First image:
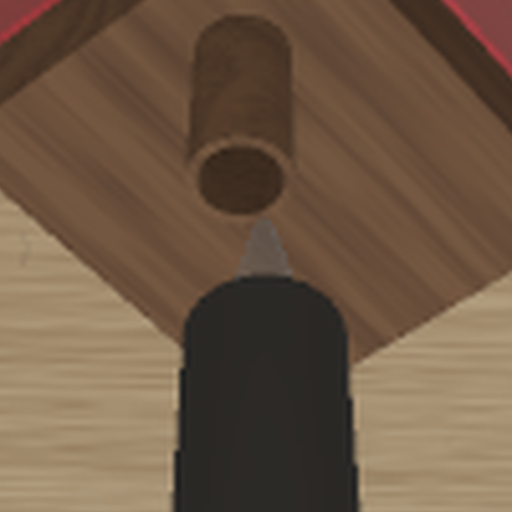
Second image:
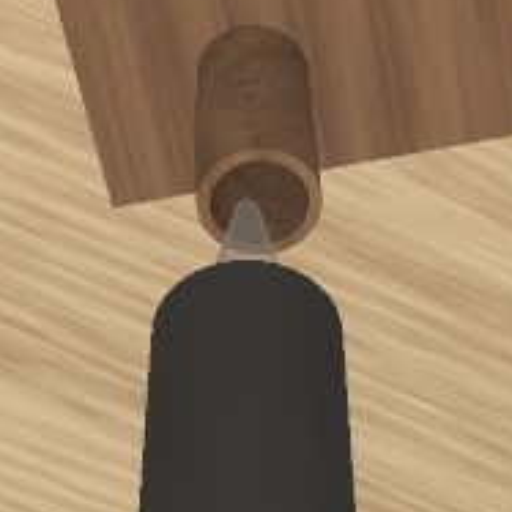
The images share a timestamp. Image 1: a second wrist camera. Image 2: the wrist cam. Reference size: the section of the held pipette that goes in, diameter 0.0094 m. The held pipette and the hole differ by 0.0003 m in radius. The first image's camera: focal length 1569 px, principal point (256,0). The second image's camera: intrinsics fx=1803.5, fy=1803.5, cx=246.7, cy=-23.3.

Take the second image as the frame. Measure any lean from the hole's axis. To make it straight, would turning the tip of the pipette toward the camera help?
No
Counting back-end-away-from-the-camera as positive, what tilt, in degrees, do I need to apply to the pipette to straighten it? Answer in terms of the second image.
-2 degrees
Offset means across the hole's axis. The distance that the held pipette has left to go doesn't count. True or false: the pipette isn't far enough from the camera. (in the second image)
True
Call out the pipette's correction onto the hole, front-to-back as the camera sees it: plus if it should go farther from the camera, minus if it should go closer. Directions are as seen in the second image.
+3.2 mm
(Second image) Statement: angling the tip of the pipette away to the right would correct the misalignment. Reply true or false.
false
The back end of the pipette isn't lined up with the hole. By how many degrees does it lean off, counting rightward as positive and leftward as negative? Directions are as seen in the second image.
-2°
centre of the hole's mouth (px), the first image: (240,181)
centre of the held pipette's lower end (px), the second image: (247,206)
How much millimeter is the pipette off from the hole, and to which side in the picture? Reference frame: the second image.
1.2 mm to the left
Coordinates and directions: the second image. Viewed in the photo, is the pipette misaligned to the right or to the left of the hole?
Left
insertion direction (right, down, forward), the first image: [0.00, -0.52, 0.86]
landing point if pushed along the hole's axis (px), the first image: (264,195)
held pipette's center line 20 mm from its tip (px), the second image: (247,343)
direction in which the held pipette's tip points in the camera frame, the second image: [0.00, -0.48, 0.88]
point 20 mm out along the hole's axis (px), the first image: (238,301)
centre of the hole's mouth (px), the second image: (259,203)
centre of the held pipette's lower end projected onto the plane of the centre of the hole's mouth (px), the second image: (245,176)
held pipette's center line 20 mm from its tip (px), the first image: (264,345)
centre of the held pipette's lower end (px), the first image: (264,225)
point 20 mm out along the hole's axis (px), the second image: (266,327)
